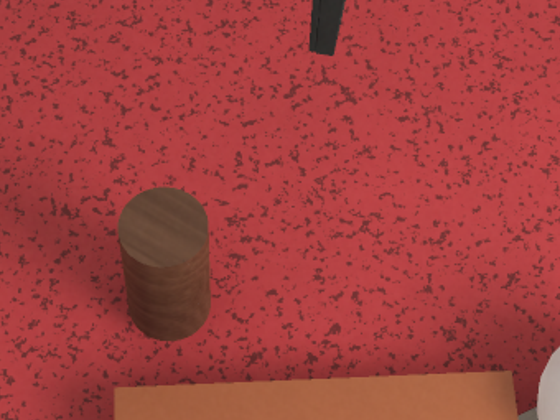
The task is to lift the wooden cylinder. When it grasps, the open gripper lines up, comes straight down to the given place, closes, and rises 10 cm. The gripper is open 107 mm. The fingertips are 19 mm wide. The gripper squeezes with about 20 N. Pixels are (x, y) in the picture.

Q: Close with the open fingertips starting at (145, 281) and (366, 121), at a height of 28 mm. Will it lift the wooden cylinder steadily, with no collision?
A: No.
